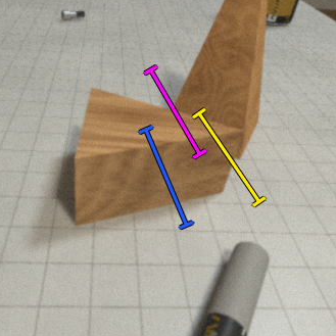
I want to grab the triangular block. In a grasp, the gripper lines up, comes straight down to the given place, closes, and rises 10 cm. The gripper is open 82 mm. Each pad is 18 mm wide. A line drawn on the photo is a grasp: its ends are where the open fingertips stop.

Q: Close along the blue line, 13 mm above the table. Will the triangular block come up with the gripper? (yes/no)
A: yes
